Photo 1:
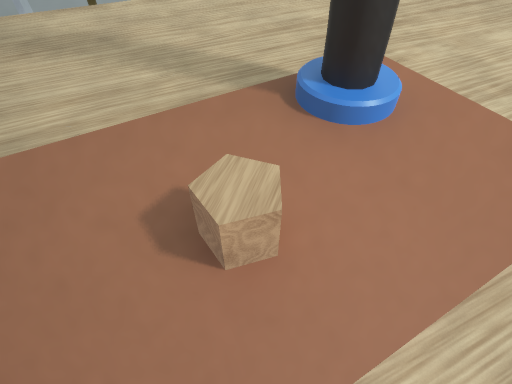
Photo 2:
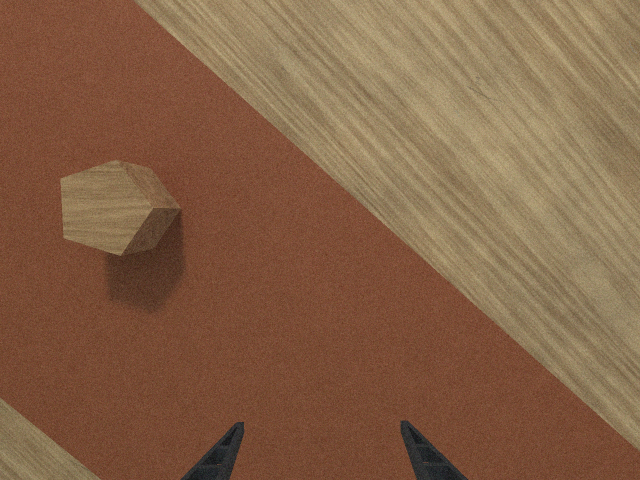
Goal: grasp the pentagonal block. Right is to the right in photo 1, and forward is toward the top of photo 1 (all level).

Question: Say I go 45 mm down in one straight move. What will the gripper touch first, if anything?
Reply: Nothing
